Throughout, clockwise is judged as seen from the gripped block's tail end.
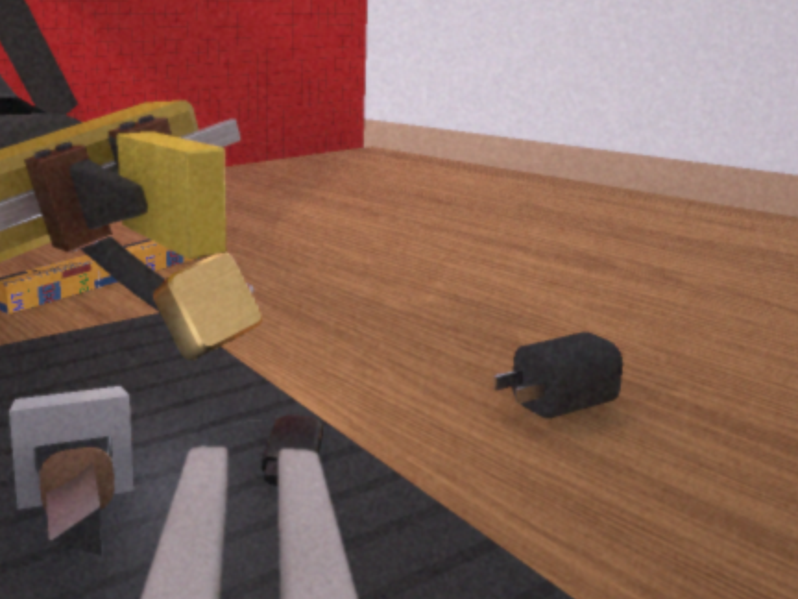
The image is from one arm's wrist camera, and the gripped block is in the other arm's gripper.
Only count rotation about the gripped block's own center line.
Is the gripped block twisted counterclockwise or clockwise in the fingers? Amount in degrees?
12.4 deg counterclockwise
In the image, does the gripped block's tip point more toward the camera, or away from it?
Toward
